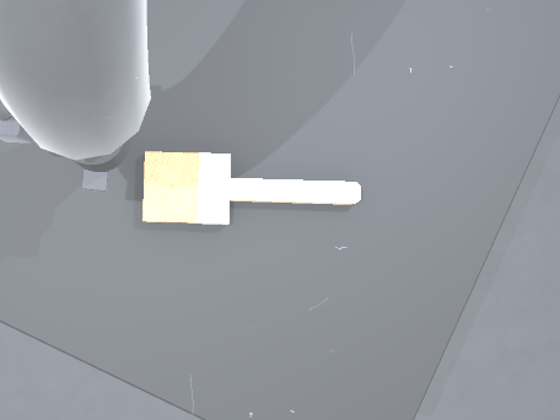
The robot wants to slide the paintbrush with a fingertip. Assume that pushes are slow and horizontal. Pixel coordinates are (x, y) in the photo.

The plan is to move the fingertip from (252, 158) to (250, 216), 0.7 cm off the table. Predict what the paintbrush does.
It slides, and turns clockwise by about 30° (seen from above).
